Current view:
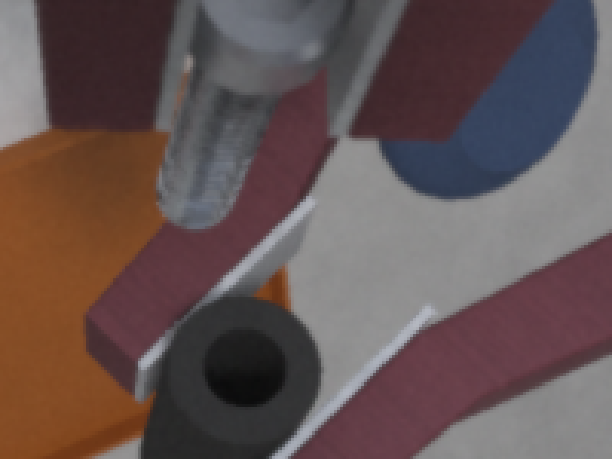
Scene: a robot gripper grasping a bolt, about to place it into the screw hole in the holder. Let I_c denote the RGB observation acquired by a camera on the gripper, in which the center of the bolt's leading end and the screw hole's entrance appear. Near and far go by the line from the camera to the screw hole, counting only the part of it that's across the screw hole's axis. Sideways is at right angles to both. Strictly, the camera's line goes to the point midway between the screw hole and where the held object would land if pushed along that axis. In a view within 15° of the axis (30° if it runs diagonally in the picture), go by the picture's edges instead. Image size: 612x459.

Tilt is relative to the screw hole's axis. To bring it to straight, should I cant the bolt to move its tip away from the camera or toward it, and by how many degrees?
Tip toward the camera, 4.8°

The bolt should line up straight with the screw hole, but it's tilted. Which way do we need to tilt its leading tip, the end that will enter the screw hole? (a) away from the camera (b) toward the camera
b

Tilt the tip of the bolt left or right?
Right

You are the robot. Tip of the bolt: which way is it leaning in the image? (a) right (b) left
b

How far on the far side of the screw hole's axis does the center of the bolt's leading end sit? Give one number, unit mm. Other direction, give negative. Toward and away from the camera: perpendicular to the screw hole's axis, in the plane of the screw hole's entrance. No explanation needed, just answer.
10.4

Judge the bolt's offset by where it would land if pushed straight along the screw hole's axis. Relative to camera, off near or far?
Far

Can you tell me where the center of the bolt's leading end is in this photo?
(194, 194)

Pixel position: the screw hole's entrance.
(244, 367)

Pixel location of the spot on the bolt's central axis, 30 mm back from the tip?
(244, 57)

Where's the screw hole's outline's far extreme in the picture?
(257, 330)

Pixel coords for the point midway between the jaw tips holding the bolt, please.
(248, 42)

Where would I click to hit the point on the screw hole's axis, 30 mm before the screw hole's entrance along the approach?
(299, 252)

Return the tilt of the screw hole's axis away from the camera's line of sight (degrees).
21.4°

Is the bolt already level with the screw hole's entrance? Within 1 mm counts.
no

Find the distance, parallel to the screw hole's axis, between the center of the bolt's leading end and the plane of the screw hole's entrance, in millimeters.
13.5 mm

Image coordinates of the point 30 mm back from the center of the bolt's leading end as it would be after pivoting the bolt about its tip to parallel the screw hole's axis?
(241, 25)

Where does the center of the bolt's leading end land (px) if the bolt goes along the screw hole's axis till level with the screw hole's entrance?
(179, 250)

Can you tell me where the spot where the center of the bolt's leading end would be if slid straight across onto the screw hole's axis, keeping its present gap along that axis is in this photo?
(266, 321)
